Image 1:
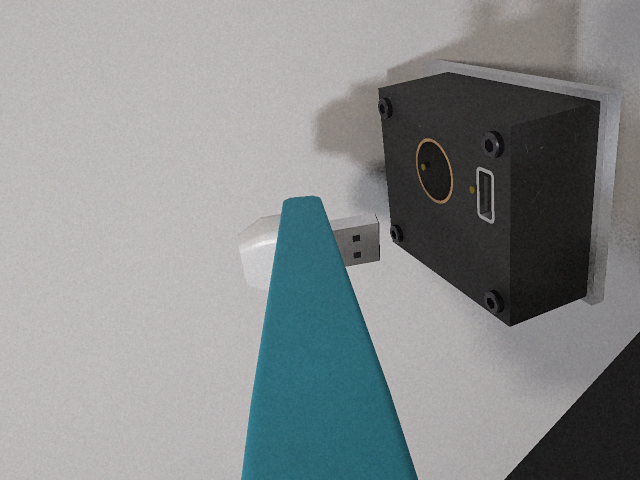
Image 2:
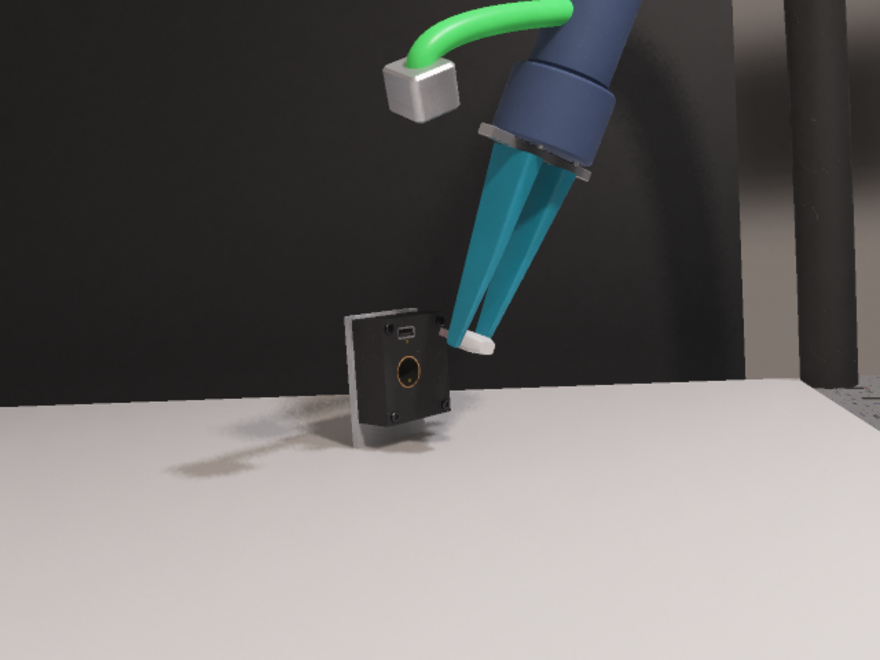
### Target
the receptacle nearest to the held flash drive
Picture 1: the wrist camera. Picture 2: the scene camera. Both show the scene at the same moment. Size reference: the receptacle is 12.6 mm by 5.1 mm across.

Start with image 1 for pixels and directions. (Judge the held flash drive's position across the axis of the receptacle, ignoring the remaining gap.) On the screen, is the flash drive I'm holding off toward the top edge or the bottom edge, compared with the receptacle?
bottom
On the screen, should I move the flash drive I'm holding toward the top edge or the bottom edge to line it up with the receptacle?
top
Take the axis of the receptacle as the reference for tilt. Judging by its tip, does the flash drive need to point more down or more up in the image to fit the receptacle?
up
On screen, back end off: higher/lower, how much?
Higher, 8°
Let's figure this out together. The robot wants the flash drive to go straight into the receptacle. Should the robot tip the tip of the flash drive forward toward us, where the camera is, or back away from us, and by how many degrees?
Back away from us, 12 degrees.
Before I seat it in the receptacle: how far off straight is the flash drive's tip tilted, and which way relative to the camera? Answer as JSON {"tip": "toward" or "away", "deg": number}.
{"tip": "toward", "deg": 12}
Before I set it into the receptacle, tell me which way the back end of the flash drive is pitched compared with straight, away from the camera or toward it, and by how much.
Away from the camera by 12°
